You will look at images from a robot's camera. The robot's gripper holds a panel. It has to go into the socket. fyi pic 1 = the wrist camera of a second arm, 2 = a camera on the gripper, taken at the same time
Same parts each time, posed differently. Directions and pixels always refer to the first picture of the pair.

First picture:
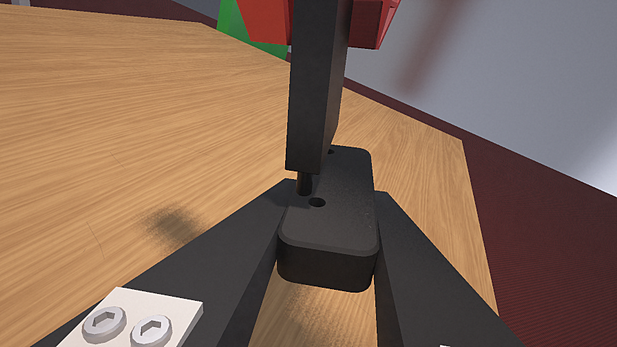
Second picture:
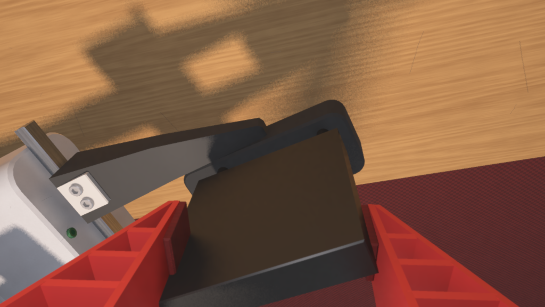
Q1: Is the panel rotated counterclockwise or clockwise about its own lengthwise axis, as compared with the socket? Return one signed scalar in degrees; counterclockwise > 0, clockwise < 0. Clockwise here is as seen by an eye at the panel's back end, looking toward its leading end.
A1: -3
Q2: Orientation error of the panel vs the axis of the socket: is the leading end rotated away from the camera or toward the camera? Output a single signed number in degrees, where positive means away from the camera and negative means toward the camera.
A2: -3
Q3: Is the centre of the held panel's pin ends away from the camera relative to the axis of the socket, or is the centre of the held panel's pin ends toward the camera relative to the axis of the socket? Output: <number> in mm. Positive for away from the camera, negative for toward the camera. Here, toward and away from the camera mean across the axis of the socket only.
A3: 0.3
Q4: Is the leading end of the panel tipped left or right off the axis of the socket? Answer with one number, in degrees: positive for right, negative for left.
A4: 0
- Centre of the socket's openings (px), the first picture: (323, 172)
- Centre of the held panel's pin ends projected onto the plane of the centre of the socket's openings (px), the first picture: (314, 171)
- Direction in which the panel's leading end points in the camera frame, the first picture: [-0.08, 0.91, 0.41]
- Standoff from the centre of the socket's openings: 1.5 mm

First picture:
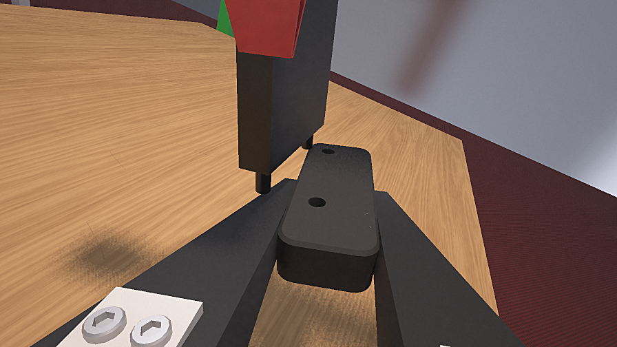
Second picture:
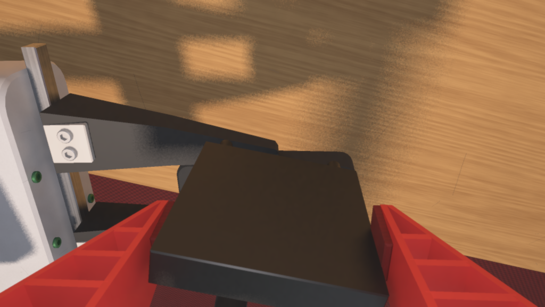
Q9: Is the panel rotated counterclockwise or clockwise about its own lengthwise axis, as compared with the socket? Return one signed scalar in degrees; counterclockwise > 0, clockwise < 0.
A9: -11
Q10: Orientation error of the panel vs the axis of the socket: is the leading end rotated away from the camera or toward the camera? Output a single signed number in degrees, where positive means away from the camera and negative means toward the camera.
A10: 0
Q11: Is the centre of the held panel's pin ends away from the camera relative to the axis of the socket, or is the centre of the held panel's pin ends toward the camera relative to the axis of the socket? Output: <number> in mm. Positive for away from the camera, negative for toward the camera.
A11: 2.7
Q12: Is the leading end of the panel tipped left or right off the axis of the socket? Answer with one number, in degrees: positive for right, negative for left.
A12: -1
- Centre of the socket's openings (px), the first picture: (323, 172)
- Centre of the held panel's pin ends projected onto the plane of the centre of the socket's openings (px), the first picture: (288, 167)
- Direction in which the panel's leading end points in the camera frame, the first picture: [-0.09, 0.88, 0.46]
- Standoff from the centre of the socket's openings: 0.4 mm

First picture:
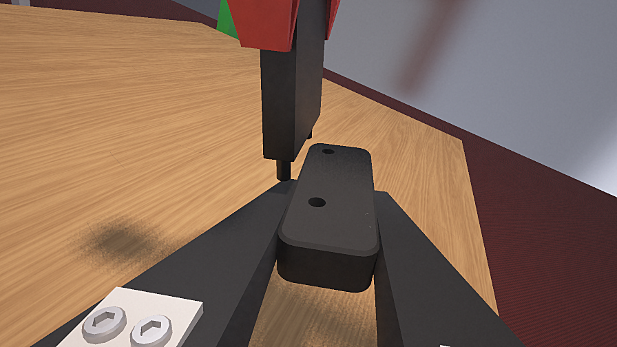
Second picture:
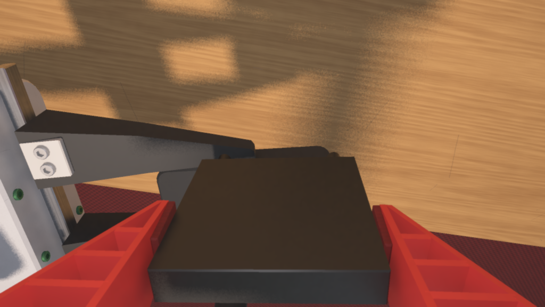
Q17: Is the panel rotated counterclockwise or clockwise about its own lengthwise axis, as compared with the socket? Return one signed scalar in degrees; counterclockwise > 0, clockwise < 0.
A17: -2
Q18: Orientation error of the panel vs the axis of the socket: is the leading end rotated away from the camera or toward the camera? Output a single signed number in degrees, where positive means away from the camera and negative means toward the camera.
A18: 0
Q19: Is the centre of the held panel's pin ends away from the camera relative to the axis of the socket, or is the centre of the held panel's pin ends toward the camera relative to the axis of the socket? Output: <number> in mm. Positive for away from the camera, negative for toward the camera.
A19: 12.4
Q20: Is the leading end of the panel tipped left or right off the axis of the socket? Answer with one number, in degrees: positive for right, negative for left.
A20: 2
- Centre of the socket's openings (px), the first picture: (323, 172)
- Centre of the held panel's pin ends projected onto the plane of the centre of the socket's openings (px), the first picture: (296, 158)
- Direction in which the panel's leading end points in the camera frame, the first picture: [-0.04, 0.89, 0.46]
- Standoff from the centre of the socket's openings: 1.3 mm

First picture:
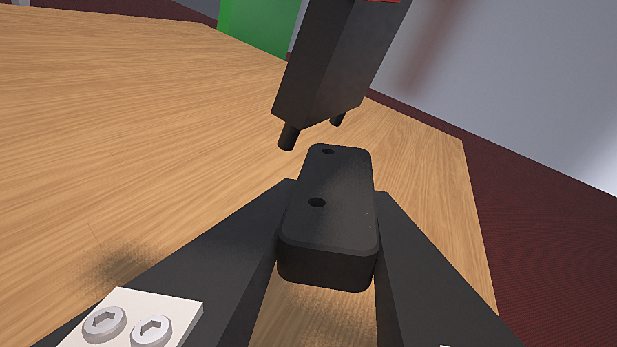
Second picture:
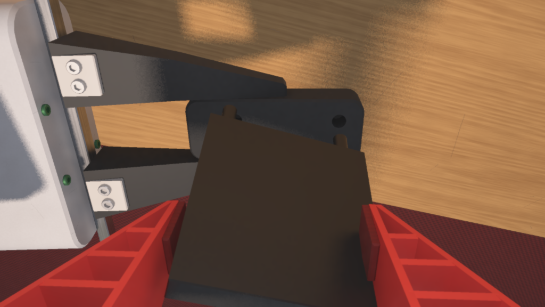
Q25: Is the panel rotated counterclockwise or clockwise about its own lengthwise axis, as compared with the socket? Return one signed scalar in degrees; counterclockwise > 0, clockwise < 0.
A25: -18
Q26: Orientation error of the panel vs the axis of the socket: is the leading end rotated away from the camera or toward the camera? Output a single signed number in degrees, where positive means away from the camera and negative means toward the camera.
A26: 2
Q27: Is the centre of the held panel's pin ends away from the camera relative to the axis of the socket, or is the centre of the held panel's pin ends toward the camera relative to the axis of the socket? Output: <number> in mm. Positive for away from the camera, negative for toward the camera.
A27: 0.5
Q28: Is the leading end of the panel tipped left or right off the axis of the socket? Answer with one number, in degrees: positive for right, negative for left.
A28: -18
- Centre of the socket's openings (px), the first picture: (323, 172)
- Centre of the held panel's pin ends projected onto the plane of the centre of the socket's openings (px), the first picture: (310, 170)
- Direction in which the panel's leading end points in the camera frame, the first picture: [-0.37, 0.80, 0.48]
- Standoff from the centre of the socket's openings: 16.6 mm

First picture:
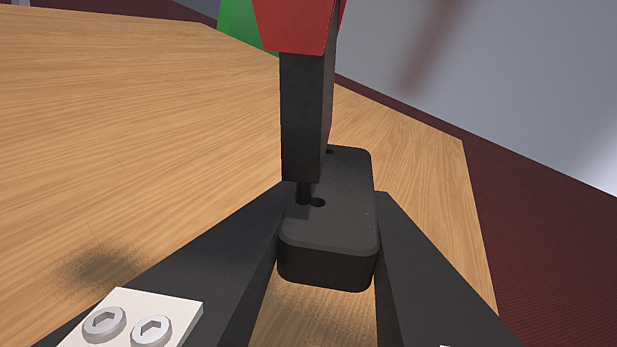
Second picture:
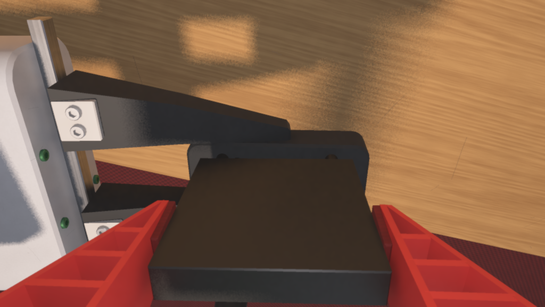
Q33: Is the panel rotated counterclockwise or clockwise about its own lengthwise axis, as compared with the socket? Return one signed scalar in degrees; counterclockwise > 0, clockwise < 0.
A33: 1
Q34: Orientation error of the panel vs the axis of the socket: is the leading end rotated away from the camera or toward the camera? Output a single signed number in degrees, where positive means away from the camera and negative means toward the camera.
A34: -1
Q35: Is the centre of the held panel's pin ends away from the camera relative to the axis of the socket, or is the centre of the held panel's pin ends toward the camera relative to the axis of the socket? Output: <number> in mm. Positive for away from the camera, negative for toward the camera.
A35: -5.7
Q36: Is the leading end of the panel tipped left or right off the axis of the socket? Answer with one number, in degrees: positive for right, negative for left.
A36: 3
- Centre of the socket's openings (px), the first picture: (323, 172)
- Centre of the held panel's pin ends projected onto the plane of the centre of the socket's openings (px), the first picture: (311, 177)
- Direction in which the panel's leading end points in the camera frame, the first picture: [-0.02, 0.89, 0.45]
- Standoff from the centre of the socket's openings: 2.9 mm
